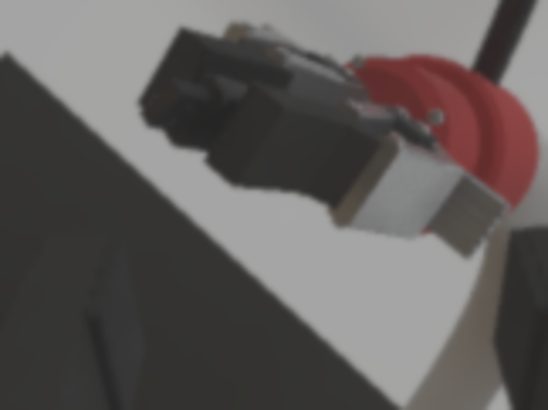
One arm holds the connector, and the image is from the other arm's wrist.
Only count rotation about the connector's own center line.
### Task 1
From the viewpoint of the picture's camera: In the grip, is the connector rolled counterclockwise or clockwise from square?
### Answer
Clockwise

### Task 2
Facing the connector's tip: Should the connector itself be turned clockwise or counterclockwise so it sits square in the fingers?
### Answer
Counterclockwise

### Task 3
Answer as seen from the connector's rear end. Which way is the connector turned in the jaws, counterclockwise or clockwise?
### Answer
Counterclockwise
